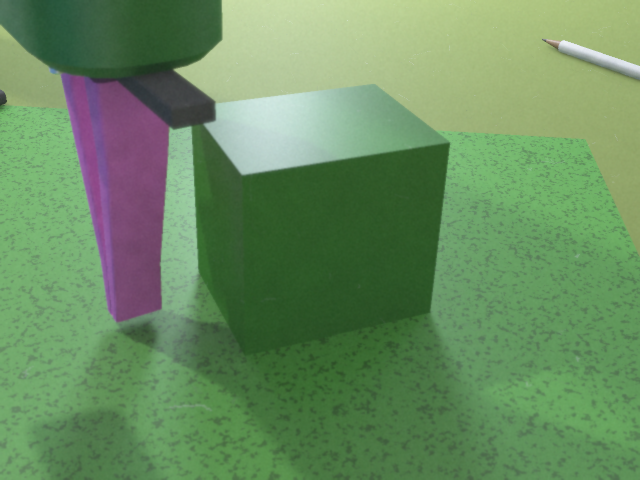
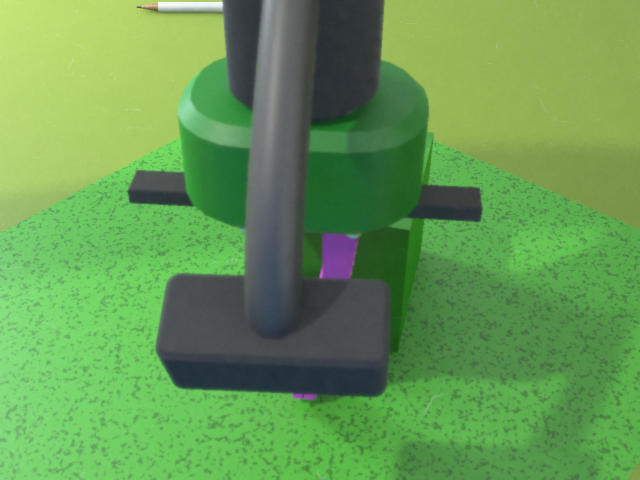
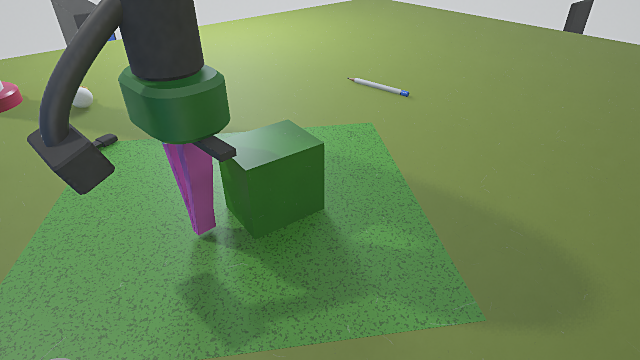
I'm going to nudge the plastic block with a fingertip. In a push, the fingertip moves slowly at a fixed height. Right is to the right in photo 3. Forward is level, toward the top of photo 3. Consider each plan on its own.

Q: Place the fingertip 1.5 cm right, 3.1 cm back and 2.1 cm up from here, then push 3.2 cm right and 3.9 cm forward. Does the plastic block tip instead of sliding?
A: No.

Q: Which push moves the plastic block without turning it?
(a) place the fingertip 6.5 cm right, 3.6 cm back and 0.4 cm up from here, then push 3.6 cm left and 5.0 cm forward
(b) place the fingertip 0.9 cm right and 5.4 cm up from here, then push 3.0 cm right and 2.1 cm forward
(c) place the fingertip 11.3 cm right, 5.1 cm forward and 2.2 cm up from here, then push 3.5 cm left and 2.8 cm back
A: (b)

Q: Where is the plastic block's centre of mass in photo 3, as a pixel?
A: (272, 176)

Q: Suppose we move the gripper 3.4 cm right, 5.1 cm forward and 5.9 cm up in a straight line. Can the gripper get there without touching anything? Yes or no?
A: No
